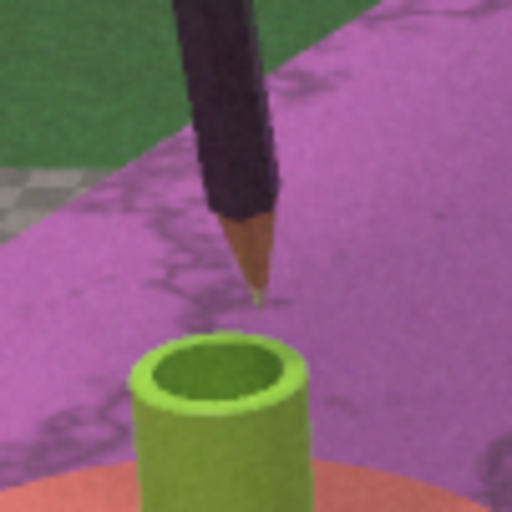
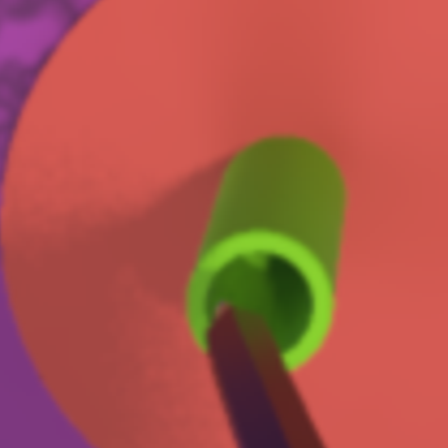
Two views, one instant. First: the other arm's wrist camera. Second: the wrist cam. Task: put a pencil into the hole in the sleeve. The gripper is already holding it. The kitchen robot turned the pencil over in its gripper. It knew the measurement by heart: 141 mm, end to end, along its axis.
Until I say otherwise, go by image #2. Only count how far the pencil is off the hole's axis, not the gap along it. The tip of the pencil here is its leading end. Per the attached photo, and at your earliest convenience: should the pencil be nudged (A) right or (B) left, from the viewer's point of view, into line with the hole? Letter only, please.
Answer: A

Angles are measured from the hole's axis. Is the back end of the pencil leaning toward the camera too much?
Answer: Yes

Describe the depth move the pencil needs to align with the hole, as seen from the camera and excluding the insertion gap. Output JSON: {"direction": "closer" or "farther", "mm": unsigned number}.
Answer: {"direction": "farther", "mm": 2.2}

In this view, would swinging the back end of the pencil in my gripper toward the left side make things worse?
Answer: No
